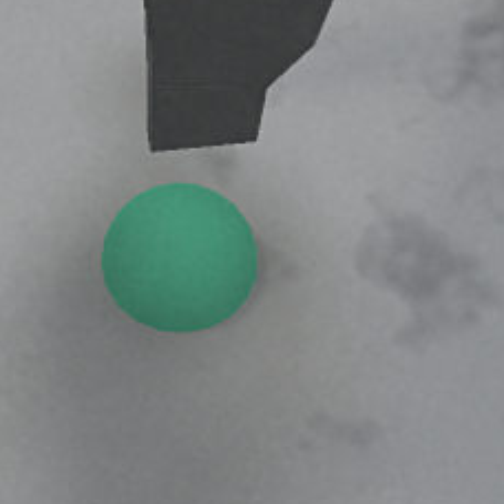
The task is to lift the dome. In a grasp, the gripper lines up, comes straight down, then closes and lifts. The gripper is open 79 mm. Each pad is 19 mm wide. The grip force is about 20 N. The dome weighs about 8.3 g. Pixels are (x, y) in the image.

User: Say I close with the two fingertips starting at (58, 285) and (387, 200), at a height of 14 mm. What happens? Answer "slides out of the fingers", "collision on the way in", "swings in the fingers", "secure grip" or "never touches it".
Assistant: slides out of the fingers
